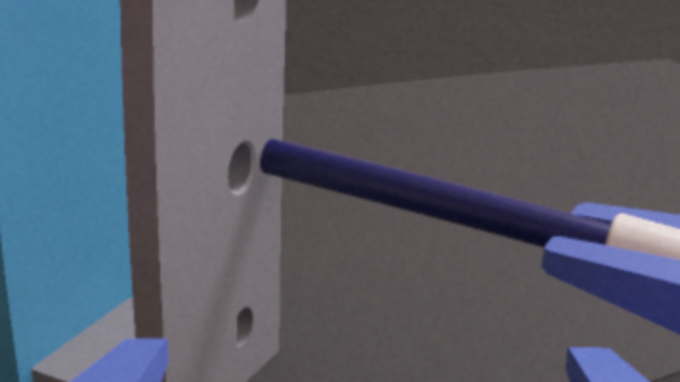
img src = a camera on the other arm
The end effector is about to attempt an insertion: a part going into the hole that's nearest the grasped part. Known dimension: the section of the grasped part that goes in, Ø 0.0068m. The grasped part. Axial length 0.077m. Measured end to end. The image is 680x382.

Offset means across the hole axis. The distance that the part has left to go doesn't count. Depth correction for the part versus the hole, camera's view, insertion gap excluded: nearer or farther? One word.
nearer

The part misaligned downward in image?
No

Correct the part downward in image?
Yes

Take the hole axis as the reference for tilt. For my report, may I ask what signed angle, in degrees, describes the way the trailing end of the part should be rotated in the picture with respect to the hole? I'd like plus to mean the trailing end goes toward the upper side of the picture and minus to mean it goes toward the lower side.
+2°

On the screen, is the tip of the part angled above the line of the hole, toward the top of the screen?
Yes
